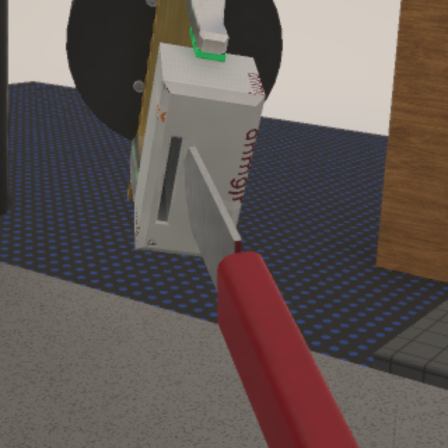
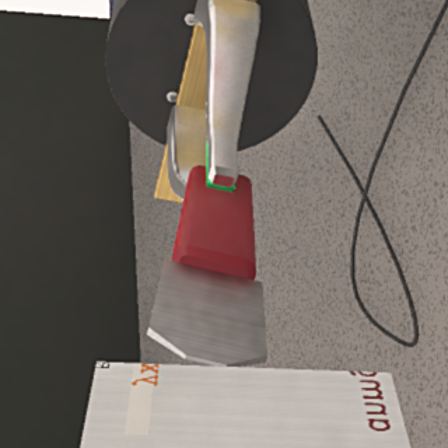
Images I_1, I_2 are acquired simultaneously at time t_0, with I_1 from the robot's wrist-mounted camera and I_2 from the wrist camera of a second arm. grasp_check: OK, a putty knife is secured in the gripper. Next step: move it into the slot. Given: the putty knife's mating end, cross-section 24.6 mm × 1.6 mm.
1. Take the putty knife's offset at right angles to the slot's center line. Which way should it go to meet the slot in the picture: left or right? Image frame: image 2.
Right
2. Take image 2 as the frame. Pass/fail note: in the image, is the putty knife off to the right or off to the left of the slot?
Off to the left
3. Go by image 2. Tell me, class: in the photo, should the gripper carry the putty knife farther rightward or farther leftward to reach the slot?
It should carry it farther rightward.
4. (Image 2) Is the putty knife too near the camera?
No
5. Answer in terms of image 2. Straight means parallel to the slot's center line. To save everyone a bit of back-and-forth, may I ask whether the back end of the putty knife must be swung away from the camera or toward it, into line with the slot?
Toward
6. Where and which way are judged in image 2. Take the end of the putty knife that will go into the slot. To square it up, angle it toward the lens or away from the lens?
Away from the lens
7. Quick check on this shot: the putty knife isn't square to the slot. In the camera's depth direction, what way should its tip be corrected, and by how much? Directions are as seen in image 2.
Away from the camera, 10°
